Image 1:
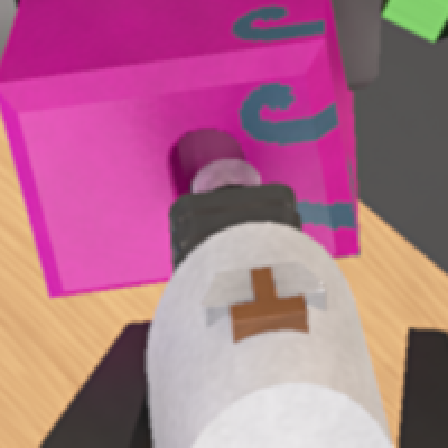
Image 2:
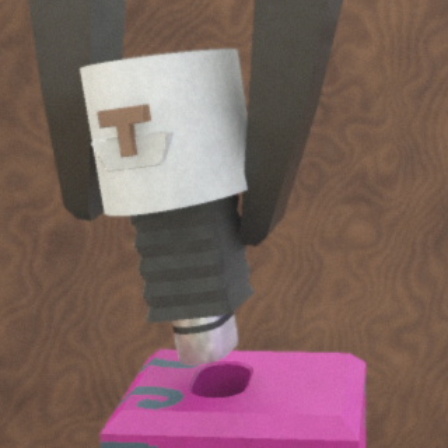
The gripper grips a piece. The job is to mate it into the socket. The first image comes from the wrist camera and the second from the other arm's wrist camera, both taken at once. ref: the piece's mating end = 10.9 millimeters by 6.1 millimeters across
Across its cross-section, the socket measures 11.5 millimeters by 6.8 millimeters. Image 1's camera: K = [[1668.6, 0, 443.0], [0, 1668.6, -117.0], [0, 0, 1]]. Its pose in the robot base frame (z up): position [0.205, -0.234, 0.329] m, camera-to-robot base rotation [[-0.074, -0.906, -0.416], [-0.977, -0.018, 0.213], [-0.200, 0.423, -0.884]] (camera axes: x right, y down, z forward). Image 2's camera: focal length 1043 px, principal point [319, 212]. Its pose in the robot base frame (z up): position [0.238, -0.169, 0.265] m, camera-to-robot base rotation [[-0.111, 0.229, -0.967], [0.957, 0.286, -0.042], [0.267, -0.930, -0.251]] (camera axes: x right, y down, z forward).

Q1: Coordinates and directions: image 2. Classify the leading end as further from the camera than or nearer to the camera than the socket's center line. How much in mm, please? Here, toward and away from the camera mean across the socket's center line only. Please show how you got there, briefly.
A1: Image 2: leading end at [209, 352], socket at [221, 378]
Image 1: leading end at [227, 204], socket at [211, 183]
Let g be the gap along the axis, d the offset away from image 2's camera, and s the offset to the right in image 2
s ≈ -1.5 mm
In image 2 it looks 3.3 mm out along the axis: 0.93 g + 0.38 d = 3.3
In image 1 it looks 1.8 mm out along the axis: 0.57 g + 0.75 d + 0.34 s = 1.8
Solving: g = 3.3 mm, d = 0.6 mm
Final answer: Further, 0.6 mm
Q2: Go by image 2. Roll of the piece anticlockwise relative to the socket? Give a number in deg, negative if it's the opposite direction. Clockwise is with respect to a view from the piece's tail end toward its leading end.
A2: -7
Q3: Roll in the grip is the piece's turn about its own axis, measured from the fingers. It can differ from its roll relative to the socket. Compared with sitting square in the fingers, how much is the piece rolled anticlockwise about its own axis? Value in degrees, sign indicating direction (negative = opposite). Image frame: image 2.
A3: -1
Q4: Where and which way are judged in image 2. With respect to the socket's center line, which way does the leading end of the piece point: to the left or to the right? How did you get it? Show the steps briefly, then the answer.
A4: Leading end at [209, 352]
30 mm back along its center line: [171, 116]
If it were straight, that would be at [201, 116]
The difference has a component of 30.6 px to the left
At about 8.33 px/mm, that's 30.6 / 8.33 = 3.7 mm
Its tail end leans asin(3.7 / 30) = 7° that way, so its leading end points to the right
Final answer: Right
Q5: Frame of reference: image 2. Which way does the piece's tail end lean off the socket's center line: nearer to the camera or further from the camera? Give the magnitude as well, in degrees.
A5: Further, 7 deg
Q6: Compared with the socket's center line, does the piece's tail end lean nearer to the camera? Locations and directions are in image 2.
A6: No
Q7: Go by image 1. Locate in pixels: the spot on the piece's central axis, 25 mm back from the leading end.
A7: [264, 408]
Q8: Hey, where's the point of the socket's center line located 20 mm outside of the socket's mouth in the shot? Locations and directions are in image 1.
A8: [199, 325]
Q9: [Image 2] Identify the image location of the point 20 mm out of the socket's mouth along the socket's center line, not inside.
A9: [217, 225]
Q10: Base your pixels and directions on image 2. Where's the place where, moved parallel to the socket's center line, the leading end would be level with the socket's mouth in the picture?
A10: [210, 377]
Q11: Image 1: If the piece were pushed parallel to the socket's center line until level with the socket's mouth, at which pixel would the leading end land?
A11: [228, 183]
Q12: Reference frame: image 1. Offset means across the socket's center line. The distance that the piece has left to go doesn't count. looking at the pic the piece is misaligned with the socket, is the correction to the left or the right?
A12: to the left
